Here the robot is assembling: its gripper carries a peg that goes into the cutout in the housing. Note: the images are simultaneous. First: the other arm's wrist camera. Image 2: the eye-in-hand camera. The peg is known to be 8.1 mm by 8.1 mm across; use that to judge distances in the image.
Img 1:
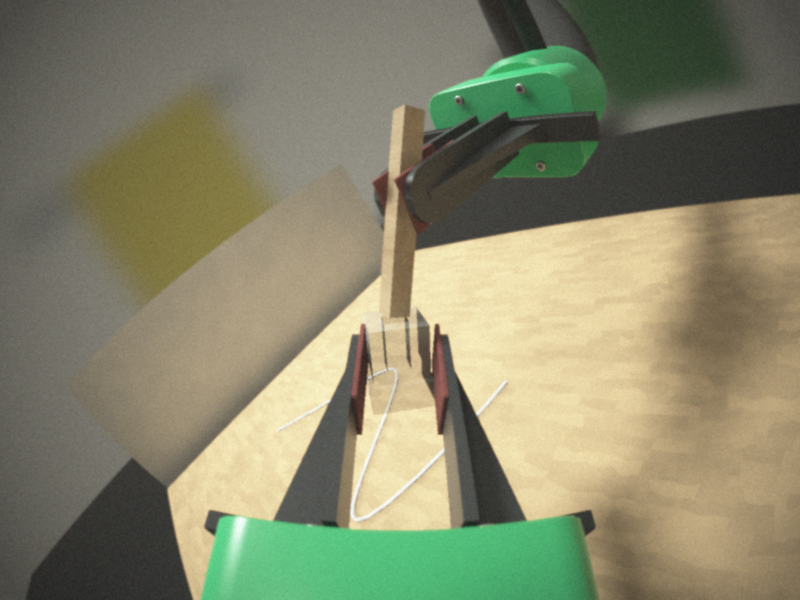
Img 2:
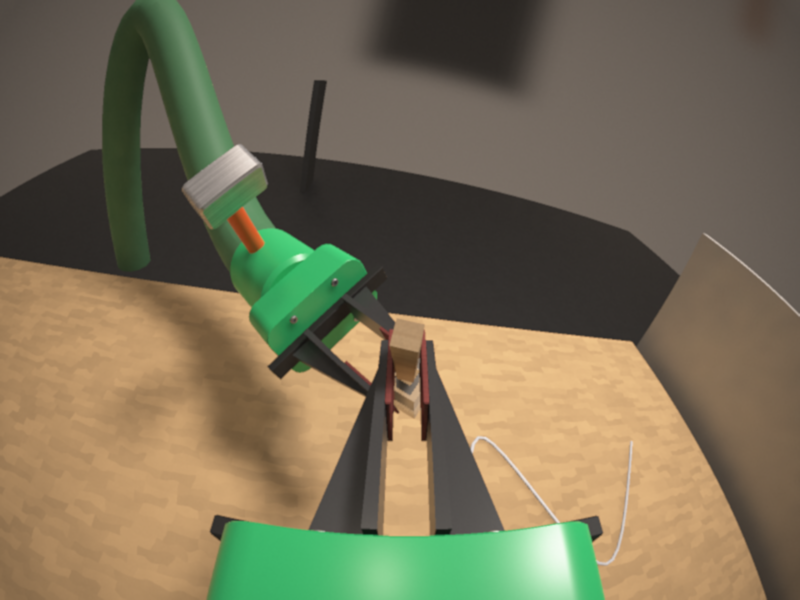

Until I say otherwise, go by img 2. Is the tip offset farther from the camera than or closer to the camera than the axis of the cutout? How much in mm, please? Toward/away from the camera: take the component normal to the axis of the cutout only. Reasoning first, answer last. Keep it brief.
Img 2: tip at (407, 372), cutout at (407, 373)
Img 1: tip at (394, 314), cutout at (394, 318)
Let g be the gap along the axis, d the offset away from img 2's camera, and s the offset to the right in img 2
s ≈ -0.1 mm
In img 2 it looks 0.5 mm out along the axis: 0.31 g + 0.95 d = 0.5
In img 1 it looks 1.3 mm out along the axis: 0.94 g - 0.23 d + 0.27 s = 1.3
Solving: g = 1.4 mm, d = 0.1 mm
Answer: Farther, 0.1 mm
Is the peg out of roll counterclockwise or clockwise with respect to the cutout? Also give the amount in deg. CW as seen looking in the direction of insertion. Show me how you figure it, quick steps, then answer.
Across its tip, its midline runs from (399, 370) to (415, 374)
Matched to the cutout, that would run from (400, 368) to (414, 377)
So it's rolled about 19° counterclockwise
Answer: Counterclockwise, 19°
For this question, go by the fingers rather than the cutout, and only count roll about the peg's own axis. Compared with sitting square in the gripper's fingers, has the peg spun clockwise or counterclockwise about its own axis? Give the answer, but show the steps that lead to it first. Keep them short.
Across its tip, its midline runs from (399, 370) to (415, 374)
Square in the fingers, that would run from (398, 372) to (415, 372)
So it's rolled about 13° clockwise
Answer: Clockwise
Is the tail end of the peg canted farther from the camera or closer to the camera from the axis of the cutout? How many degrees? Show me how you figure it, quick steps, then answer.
If it were straight, the peg would be seen about 19° from end-on
It's seen about 8° from end-on
Its tail end leans 19 - 8 = 11° closer to the camera, so its tip points farther from the camera
Answer: Closer, 11°
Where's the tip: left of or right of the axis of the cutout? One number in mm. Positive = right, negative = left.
-0.1
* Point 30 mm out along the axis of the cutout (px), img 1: (388, 234)
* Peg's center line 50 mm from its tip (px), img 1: (404, 172)
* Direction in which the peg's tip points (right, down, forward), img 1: [-0.07, 0.98, 0.18]
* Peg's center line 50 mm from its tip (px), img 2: (407, 351)
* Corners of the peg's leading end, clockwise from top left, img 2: (401, 362), (417, 366), (413, 382), (397, 378)
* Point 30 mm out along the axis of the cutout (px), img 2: (407, 350)
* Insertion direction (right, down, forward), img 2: [0.02, 0.51, 0.86]
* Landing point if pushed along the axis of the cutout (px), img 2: (407, 373)
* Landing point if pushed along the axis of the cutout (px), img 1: (394, 318)
